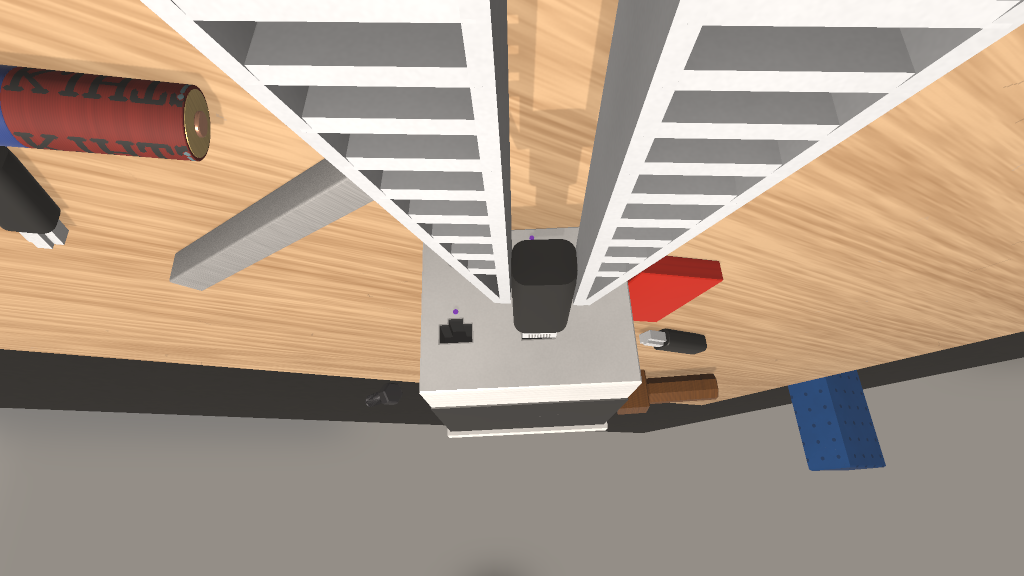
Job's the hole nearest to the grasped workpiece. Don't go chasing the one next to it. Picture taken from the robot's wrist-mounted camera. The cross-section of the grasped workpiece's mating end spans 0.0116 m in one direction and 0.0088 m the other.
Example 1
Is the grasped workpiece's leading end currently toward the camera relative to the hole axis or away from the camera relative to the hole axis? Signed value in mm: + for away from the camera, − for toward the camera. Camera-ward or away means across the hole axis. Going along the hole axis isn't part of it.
-3
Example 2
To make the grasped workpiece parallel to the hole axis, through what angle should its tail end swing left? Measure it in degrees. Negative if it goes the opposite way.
-0.4
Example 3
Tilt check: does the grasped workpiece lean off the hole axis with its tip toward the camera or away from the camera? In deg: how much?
0.0 degrees
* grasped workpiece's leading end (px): (538,328)
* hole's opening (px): (537,329)
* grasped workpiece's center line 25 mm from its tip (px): (540,302)
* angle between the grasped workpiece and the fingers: 0.4 degrees
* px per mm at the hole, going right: 2.7
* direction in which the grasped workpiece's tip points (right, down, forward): [0.02, 0.39, 0.92]
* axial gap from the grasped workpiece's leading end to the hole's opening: 11 mm
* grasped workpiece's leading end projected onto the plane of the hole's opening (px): (537,338)
